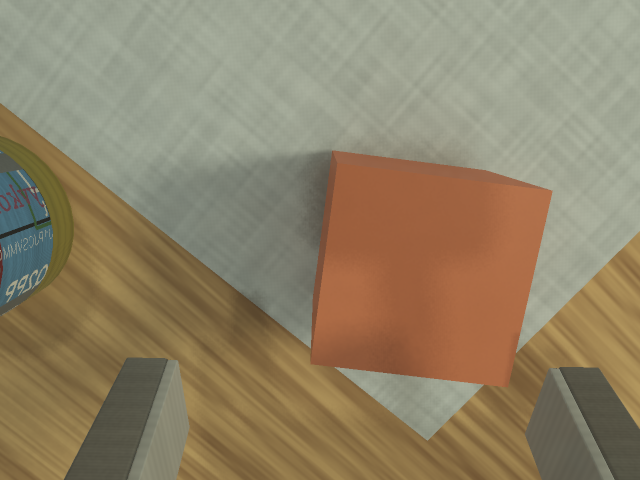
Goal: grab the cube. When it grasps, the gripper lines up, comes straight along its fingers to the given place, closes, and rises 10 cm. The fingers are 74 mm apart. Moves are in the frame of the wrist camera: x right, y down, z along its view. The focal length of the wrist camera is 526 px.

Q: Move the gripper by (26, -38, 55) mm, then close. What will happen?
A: It's held firmly, and lifts cleanly.

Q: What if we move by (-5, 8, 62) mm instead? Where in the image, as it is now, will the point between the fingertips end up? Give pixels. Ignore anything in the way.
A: (331, 364)
